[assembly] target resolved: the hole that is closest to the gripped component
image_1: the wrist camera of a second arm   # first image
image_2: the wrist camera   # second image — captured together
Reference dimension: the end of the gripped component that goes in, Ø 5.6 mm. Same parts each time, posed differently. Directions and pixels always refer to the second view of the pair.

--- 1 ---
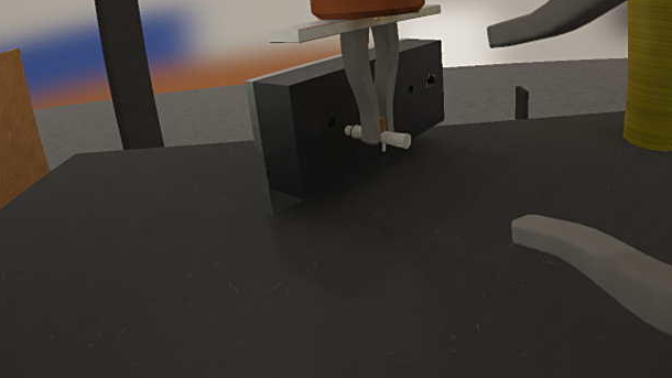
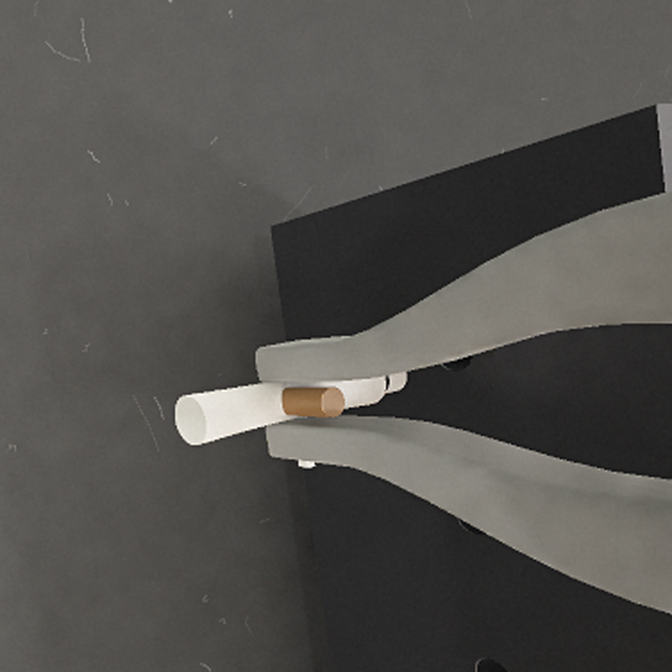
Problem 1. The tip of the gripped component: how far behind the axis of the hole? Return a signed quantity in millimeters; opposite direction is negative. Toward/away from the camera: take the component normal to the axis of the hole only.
+4
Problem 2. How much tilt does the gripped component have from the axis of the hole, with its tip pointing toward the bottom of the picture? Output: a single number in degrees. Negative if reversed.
0.0
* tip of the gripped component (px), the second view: (393, 375)
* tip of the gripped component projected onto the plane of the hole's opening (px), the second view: (435, 366)

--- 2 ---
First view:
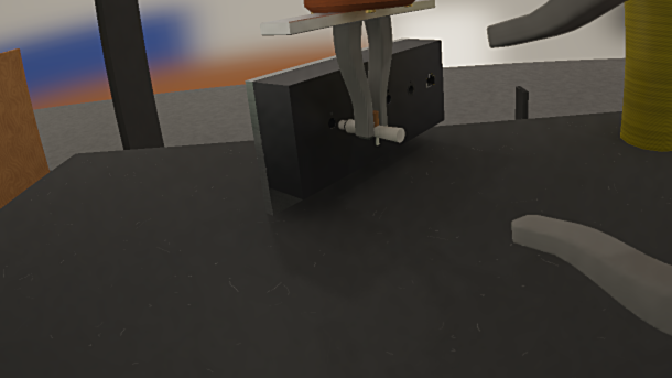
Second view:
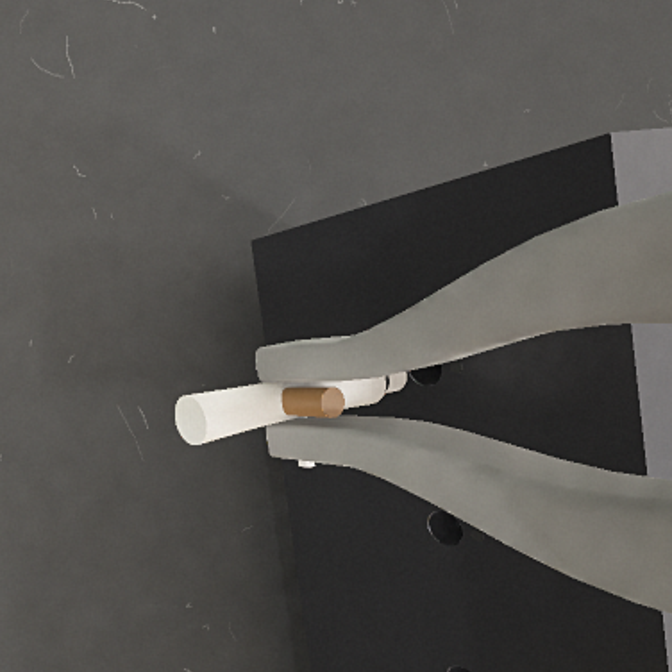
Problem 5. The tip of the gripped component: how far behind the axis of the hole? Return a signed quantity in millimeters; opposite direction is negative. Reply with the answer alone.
0
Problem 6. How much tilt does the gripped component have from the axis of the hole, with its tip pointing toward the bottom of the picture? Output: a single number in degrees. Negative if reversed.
0.0
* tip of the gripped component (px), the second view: (393, 375)
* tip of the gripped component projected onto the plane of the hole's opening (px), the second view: (424, 368)

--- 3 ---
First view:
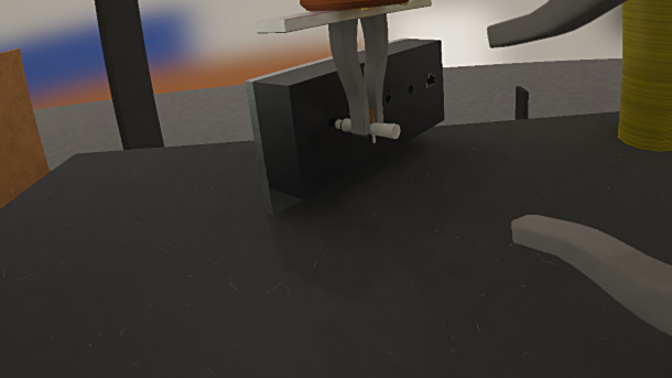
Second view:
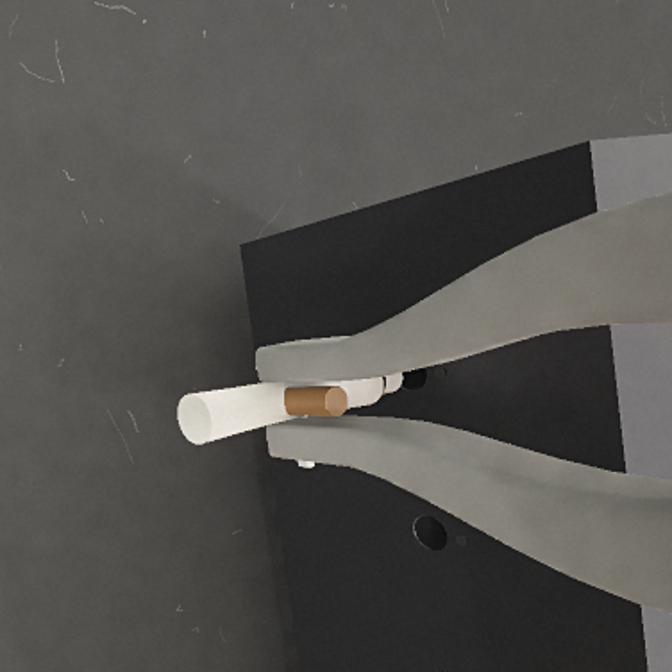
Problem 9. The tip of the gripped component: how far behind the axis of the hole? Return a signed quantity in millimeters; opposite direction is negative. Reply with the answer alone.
0
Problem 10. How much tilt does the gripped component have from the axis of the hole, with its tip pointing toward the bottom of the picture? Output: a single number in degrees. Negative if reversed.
+0.1
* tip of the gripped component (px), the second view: (388, 376)
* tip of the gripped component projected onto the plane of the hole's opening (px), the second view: (410, 372)
